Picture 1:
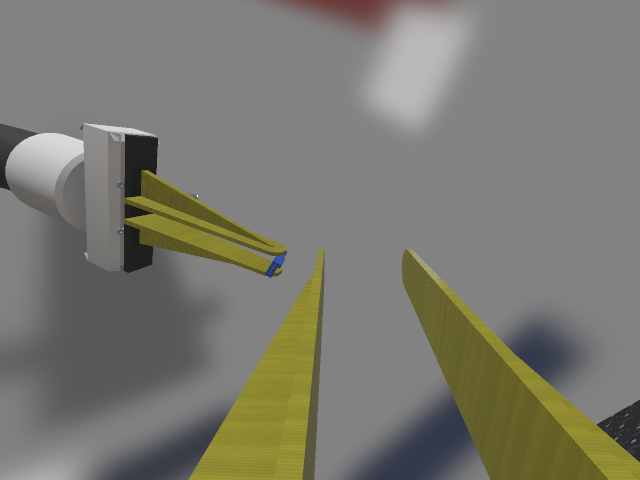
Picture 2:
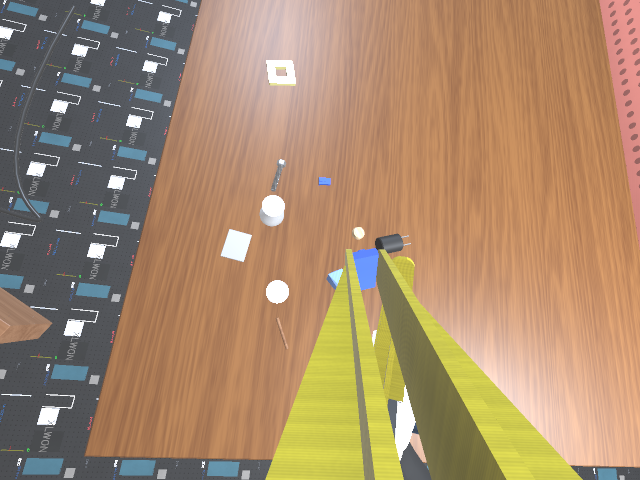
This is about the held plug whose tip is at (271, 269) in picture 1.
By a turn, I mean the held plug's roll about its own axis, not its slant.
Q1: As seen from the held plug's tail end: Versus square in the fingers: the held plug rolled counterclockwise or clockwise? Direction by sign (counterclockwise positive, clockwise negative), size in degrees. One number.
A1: +20
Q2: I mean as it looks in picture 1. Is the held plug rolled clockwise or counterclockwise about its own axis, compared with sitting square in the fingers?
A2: clockwise
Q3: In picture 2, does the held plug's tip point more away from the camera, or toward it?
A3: away
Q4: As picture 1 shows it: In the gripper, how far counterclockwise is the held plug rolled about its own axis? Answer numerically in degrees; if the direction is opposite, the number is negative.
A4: -20
